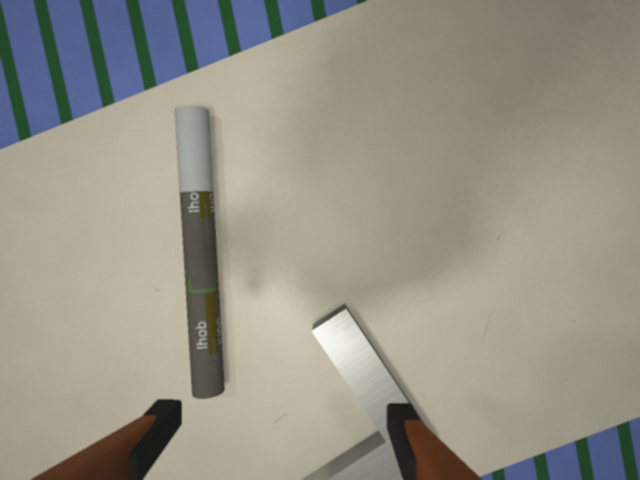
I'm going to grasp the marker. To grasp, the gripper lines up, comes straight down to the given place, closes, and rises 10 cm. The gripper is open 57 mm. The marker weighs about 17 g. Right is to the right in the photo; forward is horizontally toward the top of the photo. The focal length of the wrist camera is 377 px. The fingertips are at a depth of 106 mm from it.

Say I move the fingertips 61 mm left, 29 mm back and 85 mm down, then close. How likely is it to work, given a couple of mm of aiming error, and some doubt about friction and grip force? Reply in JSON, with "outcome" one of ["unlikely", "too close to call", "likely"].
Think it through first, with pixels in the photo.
Open fingertips: (125, 384) and (237, 386)
Their height above the table: 6 mm
Way in: clear.
The fingers overlap it by 10 mm from their tips.
Width at the pads: 15 mm
Once gripped, the pads press on it head-on.
Weight: about 17 g
Center of mass: (200, 252), 69 mm horizontally from the middle of where it's gripped
The pads can hold that.
Answer: {"outcome": "likely"}

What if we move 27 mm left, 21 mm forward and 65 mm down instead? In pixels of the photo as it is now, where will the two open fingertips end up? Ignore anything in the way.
(176, 295) and (303, 297)

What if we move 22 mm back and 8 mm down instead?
(193, 469) and (381, 473)

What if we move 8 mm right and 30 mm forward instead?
(209, 305) and (415, 308)

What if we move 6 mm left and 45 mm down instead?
(210, 356) and (353, 358)

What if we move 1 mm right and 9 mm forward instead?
(184, 380) and (389, 384)

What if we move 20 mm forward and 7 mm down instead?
(190, 335) and (382, 338)

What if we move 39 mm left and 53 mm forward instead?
(37, 224) and (244, 227)
